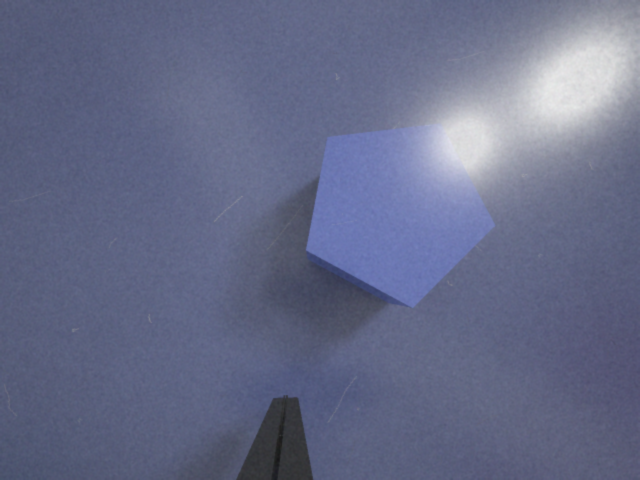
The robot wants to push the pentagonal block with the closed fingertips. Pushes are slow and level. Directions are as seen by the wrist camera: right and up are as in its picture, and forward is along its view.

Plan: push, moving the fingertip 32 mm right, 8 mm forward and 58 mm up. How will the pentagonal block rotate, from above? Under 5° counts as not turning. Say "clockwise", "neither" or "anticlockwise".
neither

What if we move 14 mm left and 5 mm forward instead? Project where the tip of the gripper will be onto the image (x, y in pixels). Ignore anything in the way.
(248, 401)

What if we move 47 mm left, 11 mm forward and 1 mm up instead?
(163, 391)

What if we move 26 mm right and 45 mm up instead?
(360, 277)
